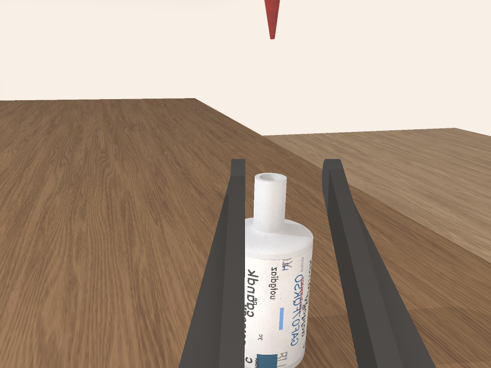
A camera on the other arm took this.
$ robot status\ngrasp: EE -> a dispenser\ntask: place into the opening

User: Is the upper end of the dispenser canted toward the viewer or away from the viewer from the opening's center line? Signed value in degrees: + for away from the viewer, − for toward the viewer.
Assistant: 0

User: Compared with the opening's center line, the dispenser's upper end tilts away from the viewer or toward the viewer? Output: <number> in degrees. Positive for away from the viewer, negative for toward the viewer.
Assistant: 0

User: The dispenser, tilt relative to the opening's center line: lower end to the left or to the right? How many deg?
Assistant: 3 deg right

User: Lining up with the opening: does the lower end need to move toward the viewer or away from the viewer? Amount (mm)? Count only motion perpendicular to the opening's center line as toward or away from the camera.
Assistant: 7.1 mm away

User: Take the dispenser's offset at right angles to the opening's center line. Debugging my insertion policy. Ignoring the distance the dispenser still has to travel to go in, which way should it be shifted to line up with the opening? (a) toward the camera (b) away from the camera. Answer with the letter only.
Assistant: b

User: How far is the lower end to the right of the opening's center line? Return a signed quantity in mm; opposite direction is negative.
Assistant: -1.9

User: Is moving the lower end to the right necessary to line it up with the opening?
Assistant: yes
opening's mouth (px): x=270, y=177
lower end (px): x=272, y=39
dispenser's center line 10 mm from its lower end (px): x=272, y=16
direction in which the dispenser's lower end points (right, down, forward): [0.02, 0.96, 0.29]
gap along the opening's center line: 69.9 mm
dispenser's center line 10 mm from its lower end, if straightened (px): x=273, y=16
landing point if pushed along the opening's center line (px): x=266, y=180
